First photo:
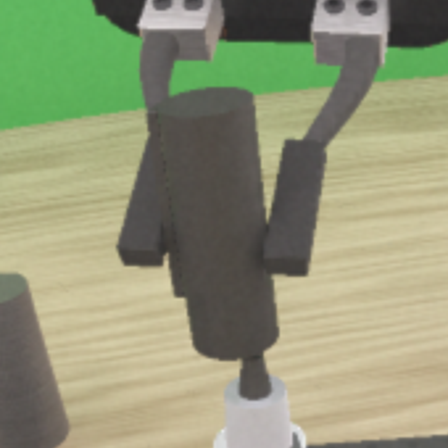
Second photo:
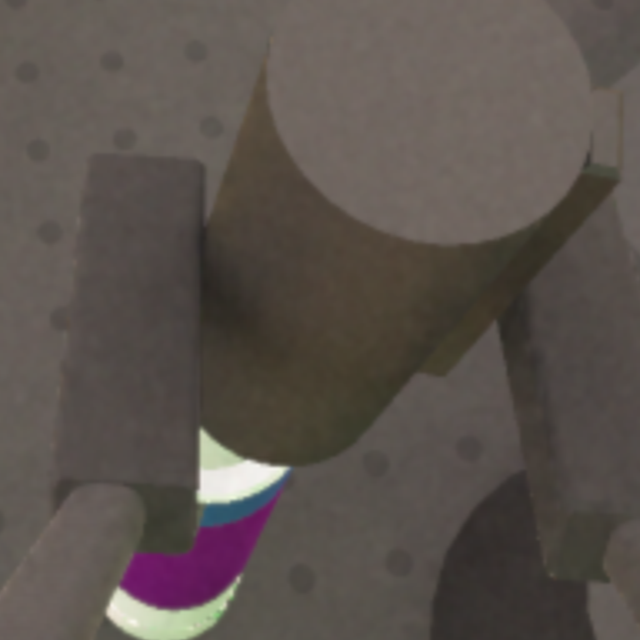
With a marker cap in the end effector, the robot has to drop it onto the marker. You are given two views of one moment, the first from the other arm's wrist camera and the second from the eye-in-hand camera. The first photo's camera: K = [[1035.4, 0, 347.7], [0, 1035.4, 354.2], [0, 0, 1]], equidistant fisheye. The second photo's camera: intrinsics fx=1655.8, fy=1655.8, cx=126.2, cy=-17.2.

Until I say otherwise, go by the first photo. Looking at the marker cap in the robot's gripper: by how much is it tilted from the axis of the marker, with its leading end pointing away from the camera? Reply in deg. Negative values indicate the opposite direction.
-1.4
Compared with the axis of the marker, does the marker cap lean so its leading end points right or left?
Right
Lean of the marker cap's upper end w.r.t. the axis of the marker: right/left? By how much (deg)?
2.6 degrees left
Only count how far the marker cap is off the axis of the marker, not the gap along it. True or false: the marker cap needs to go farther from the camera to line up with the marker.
False
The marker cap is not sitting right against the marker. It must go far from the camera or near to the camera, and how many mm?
Near to the camera, by 5 mm.
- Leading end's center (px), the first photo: [235, 338]
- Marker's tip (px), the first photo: [252, 354]
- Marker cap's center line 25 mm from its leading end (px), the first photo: [222, 237]
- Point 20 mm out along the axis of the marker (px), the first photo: [246, 274]
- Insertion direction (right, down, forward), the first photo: [0.01, 0.84, 0.54]
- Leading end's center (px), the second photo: [279, 355]
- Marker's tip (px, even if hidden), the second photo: [228, 316]
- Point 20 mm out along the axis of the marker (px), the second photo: [249, 235]
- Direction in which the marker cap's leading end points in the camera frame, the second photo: [-0.08, 0.48, 0.87]
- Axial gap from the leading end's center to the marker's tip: 2 mm
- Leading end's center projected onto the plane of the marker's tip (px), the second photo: [277, 360]
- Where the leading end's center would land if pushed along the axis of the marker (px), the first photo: [236, 344]
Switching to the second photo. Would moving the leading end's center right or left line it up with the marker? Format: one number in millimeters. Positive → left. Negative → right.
5
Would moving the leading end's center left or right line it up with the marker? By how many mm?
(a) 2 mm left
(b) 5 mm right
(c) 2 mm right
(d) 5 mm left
d
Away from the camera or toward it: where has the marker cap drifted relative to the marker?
Toward it
